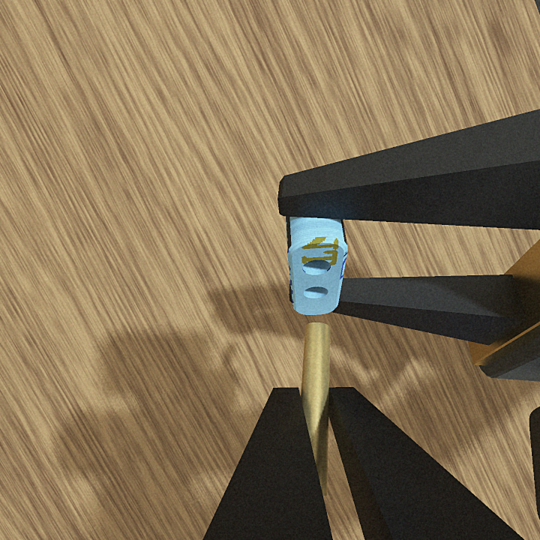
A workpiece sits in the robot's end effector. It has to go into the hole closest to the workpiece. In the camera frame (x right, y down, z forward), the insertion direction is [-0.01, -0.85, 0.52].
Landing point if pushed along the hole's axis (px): (314, 295)
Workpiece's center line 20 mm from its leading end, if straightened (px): (324, 400)
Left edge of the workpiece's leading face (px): (305, 326)
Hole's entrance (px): (315, 292)
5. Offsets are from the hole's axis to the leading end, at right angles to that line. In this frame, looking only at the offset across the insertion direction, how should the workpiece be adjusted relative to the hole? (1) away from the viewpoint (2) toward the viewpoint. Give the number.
2
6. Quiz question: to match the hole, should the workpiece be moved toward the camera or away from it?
Toward it
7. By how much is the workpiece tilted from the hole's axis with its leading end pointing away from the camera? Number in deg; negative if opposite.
2
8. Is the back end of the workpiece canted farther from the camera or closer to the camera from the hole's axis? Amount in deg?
2° closer
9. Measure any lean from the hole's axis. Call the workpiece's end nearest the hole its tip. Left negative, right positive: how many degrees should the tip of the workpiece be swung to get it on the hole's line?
-7°
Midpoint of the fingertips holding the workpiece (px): (312, 397)
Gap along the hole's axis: 10.4 mm
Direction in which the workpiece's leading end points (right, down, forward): [0.12, -0.84, 0.52]
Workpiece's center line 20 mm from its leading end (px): (314, 399)
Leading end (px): (317, 327)
